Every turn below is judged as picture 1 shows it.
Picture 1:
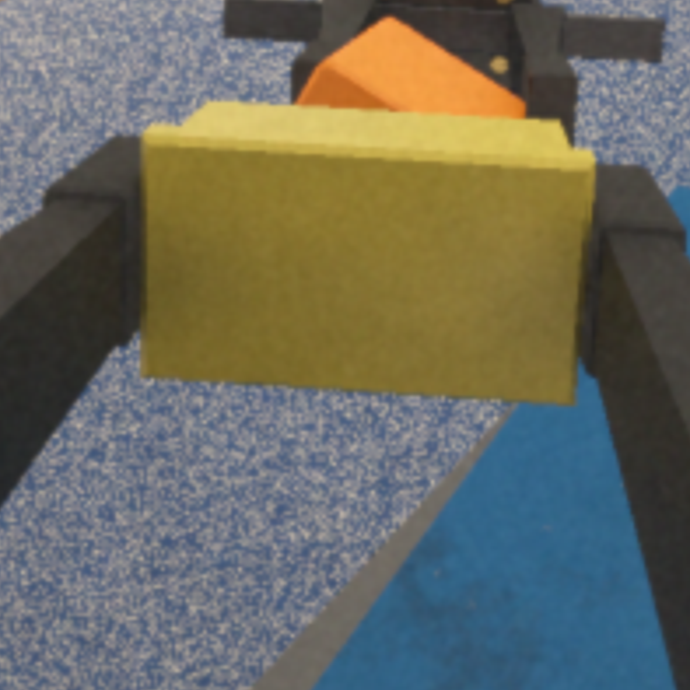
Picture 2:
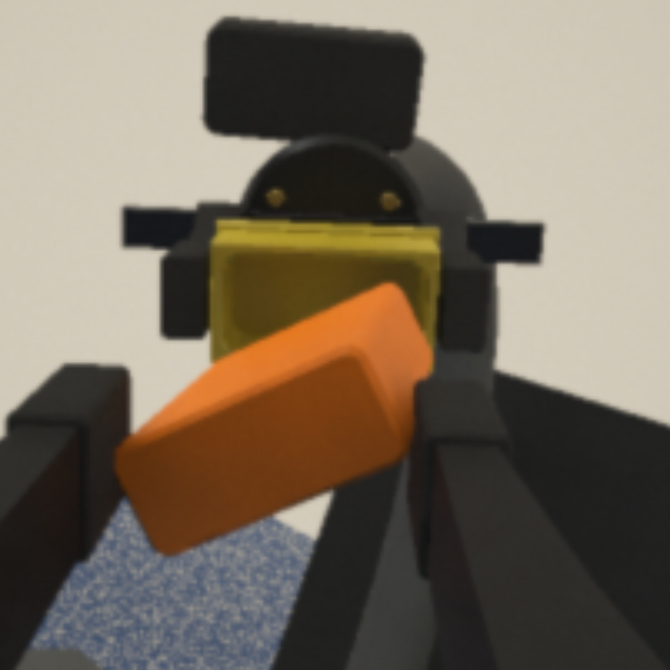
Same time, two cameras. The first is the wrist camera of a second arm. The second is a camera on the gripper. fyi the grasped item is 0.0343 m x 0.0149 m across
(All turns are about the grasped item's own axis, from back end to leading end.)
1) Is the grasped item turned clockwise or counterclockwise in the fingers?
clockwise

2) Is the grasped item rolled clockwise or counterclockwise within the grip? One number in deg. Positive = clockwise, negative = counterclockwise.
28
